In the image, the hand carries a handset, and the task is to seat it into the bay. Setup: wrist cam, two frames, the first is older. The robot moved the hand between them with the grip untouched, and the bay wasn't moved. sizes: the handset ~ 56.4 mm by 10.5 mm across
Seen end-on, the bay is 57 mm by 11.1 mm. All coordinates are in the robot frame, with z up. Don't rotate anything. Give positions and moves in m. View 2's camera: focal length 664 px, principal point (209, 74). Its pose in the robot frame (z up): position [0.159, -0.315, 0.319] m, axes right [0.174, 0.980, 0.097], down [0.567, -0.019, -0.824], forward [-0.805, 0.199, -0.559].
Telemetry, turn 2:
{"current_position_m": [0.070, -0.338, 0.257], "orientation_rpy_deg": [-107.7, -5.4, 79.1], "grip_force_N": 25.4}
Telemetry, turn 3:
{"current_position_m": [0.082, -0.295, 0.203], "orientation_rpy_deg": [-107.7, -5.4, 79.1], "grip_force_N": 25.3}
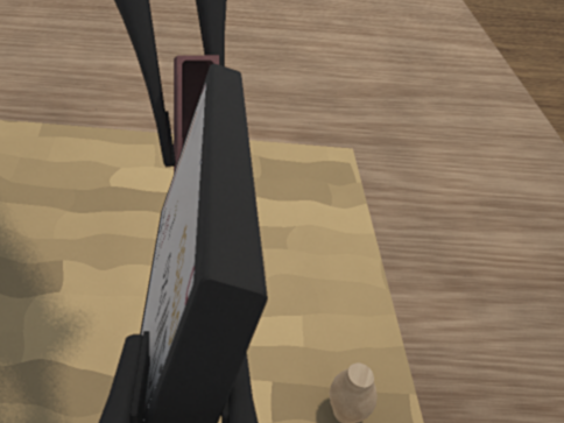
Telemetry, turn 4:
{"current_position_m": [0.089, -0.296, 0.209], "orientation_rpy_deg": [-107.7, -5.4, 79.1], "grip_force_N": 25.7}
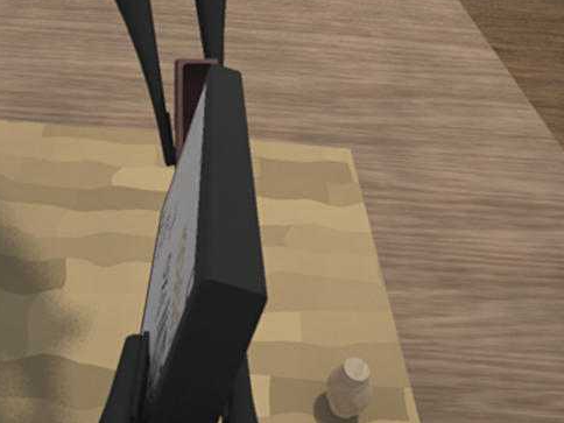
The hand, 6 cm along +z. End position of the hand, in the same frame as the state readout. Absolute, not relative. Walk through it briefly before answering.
Now at [0.089, -0.296, 0.209]
Move by [0.000, 0.000, 0.060]
x: 0.089 + 0.000 = 0.089
y: -0.296 + 0.000 = -0.296
z: 0.209 + 0.060 = 0.269
Final answer: [0.089, -0.296, 0.269]
